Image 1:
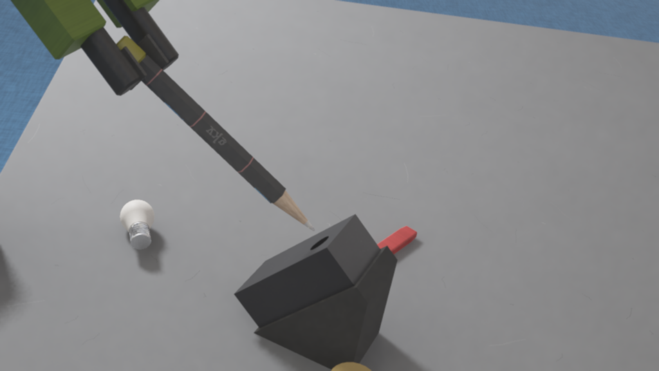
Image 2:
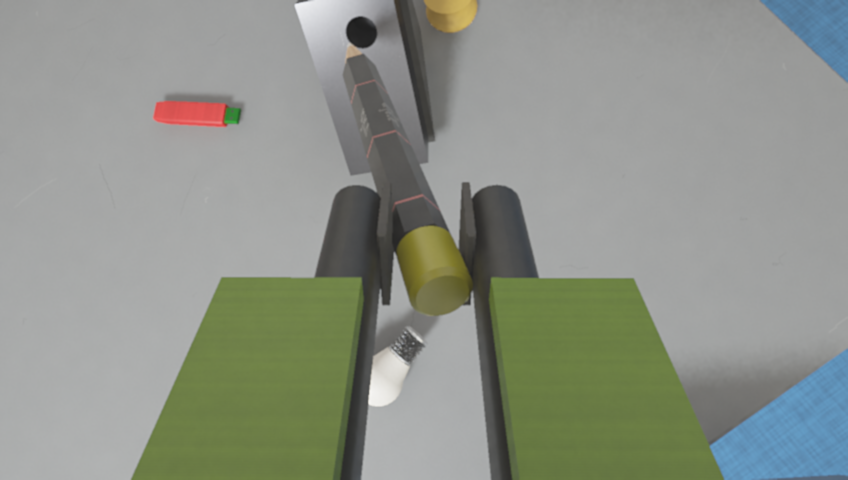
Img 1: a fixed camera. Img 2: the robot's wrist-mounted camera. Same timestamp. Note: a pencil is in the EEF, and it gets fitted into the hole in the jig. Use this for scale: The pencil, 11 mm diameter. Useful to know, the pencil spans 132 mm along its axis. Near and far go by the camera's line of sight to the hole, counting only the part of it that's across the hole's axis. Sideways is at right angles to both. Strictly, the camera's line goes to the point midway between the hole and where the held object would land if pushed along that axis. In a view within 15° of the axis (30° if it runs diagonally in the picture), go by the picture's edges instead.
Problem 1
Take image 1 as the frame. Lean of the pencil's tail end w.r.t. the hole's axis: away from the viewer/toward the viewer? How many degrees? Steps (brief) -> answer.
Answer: If it were straight, the pencil would be seen about 80° from end-on
It's seen about 71° from end-on
Its tail end leans 80 - 71 = 9° toward the viewer, so its leading end points away from the viewer
So: 9° toward
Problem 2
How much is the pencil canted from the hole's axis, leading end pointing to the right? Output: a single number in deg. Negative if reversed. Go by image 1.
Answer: 10
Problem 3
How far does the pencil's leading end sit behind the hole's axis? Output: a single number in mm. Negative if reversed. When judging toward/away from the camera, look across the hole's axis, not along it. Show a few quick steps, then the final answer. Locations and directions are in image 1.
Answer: Image 1: leading end at (314,230), hole at (319,243)
Image 2: leading end at (349,44), hole at (361,32)
Let g be the gap along the axis, d the offset away from image 1's camera, and s the offset to the right in image 1
s ≈ 1.6 mm
In image 1 it looks 6.8 mm out along the axis: 0.98 g + 0.19 d = 6.8
In image 2 it looks 5.2 mm out along the axis: 0.31 g + 0.9 d - 0.29 s = 5.2
Solving: g = 6.1 mm, d = 4.2 mm
So: 4.2
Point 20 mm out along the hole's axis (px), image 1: (296,211)
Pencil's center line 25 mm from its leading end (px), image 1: (279,197)
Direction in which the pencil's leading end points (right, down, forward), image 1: [0.68, 0.67, 0.29]
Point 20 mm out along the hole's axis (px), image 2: (355,51)
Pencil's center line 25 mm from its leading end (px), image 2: (358,68)
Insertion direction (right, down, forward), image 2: [0.01, -0.62, 0.78]
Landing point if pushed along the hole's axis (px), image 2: (351,38)
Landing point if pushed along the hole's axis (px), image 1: (321,240)
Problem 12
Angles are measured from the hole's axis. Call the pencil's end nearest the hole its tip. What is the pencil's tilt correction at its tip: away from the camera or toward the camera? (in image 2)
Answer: The tip needs 6° toward the camera.
